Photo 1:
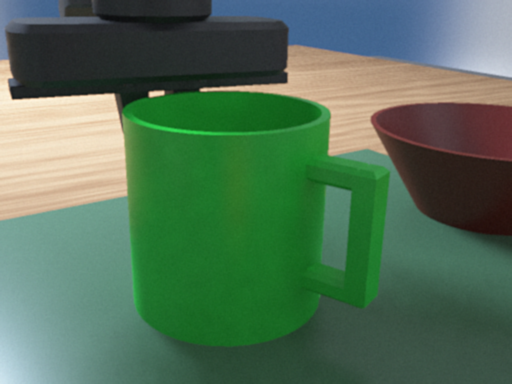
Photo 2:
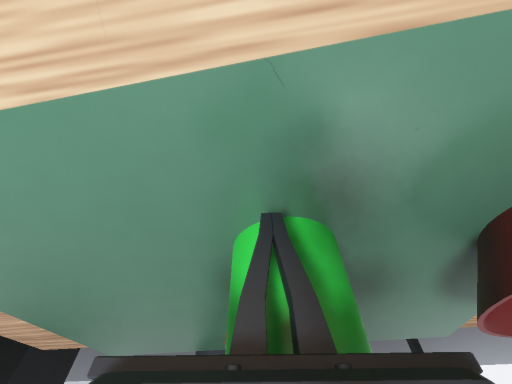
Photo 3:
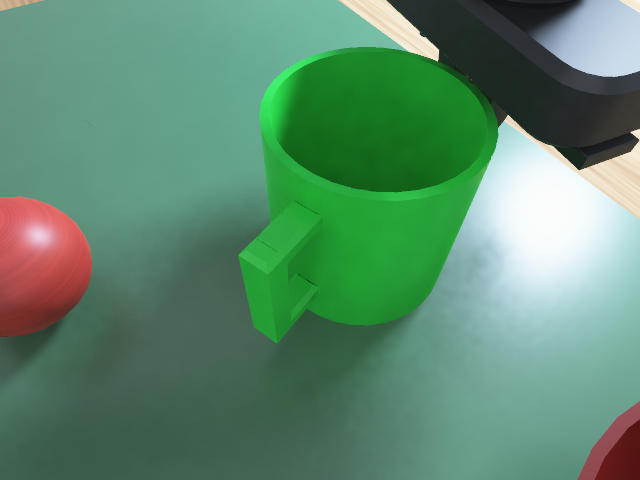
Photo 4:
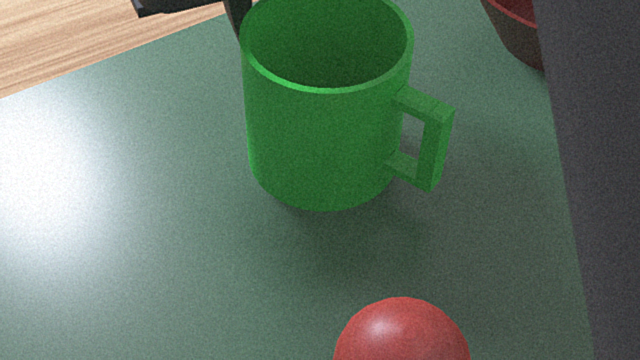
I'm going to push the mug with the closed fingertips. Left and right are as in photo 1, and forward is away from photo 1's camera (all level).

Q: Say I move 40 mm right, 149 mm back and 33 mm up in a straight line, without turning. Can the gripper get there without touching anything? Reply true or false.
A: false
